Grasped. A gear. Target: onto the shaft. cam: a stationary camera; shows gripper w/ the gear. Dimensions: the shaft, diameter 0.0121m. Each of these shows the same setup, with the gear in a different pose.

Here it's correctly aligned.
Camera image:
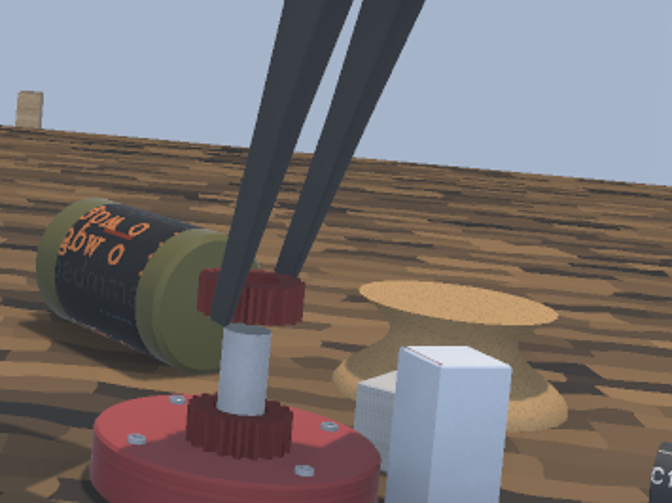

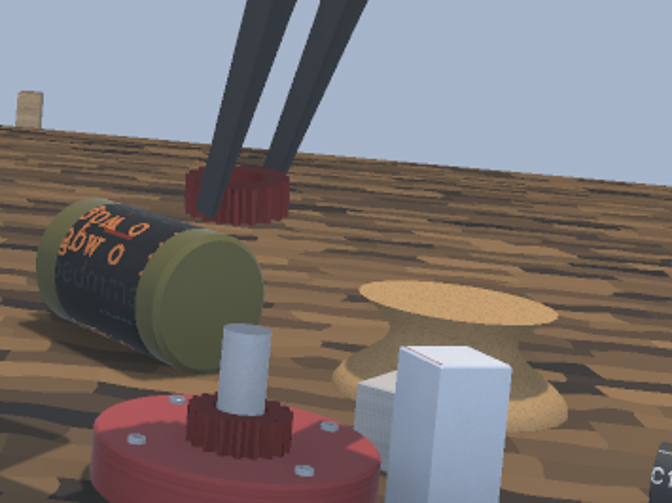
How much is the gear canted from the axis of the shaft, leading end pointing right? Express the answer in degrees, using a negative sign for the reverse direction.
4
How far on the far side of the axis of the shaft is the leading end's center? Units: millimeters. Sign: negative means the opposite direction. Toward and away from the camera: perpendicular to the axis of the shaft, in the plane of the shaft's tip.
6.9
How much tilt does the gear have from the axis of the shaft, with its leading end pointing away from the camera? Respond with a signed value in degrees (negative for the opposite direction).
8
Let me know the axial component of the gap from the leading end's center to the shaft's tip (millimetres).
28.9 mm

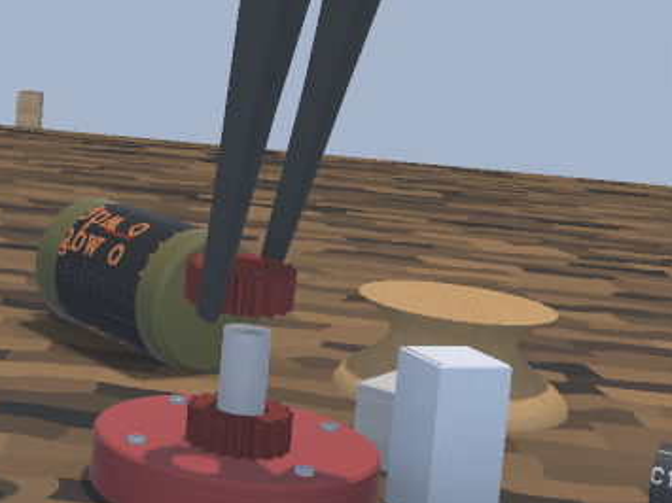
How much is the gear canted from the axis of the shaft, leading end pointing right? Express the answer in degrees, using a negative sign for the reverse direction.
-1
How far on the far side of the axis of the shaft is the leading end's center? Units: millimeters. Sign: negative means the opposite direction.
-13.4
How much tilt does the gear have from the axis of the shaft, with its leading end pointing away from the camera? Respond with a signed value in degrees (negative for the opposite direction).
4
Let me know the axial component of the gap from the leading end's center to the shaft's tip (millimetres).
9.6 mm

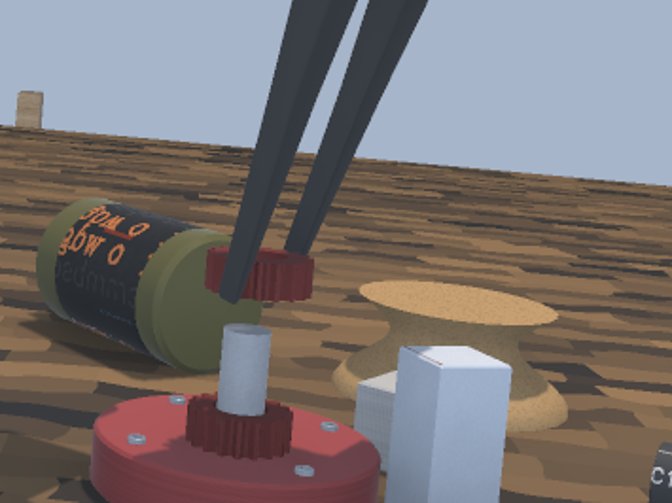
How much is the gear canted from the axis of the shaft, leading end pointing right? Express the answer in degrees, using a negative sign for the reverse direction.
1
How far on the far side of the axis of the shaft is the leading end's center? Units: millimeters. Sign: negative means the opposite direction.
-3.1
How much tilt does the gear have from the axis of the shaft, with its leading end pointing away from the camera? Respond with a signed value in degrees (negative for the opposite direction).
-1
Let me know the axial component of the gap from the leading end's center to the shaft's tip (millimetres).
10.6 mm

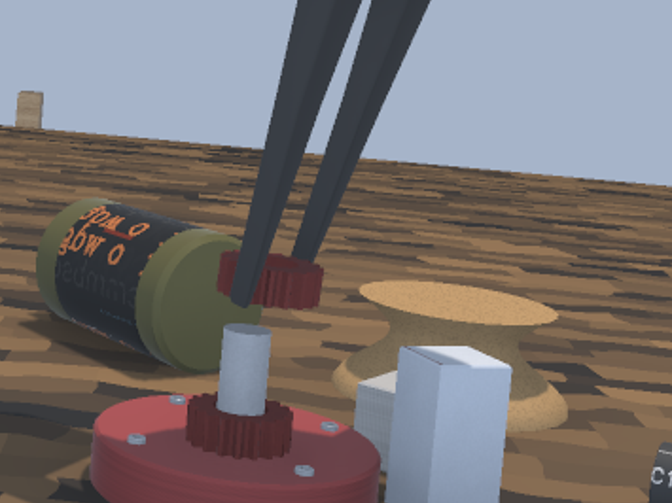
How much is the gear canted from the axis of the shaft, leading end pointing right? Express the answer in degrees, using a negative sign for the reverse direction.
-3
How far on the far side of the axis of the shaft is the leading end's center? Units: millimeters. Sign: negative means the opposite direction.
9.5
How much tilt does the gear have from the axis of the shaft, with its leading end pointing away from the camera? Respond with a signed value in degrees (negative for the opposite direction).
1
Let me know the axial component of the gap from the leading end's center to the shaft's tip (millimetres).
7.1 mm

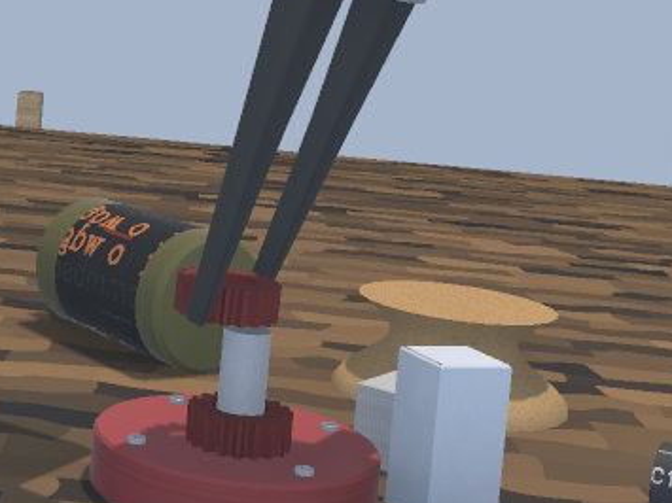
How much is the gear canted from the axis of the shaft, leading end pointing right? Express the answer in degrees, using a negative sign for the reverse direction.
-2
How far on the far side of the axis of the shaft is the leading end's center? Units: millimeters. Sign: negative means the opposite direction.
3.1
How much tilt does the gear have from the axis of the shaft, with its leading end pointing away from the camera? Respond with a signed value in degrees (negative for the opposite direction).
1
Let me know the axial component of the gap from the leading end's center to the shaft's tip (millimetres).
2.6 mm
